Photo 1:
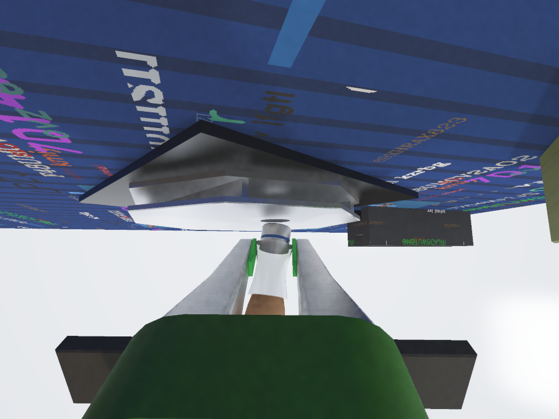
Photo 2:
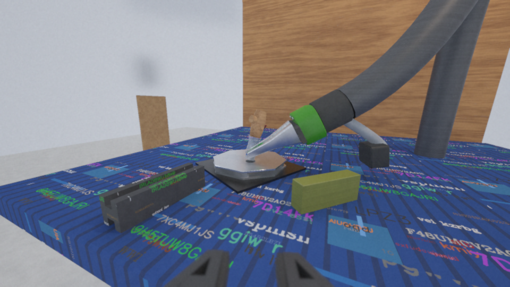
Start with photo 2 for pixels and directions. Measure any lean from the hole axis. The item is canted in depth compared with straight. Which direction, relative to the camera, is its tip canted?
Toward the camera
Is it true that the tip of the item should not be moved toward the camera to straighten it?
Yes
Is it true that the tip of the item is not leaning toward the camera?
No
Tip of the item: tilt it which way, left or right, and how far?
13° to the right
